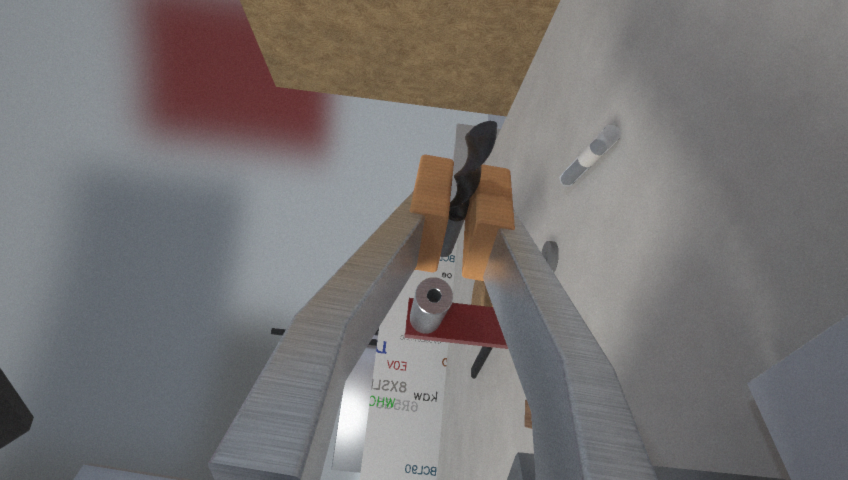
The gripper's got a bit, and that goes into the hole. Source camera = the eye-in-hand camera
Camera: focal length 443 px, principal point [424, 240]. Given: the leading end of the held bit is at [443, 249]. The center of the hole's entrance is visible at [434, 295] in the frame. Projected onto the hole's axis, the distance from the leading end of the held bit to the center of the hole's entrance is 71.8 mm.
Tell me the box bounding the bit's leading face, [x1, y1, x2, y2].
[435, 242, 450, 256]
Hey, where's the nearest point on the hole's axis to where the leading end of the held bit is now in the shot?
[452, 249]
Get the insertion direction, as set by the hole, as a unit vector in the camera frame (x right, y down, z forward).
[-0.08, 0.37, 0.92]
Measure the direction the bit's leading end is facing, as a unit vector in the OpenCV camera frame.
[-0.08, 0.37, 0.92]
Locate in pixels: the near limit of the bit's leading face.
[440, 255]
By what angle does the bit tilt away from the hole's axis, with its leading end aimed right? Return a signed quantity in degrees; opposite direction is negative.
0
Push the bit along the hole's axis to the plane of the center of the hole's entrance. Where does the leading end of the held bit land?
[427, 295]
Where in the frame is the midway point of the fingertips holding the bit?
[459, 190]
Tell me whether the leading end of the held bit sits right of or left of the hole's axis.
Left
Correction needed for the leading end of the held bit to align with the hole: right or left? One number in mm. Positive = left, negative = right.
-3.5
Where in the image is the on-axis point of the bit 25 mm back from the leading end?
[451, 223]
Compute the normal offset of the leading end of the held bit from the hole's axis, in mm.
3.7
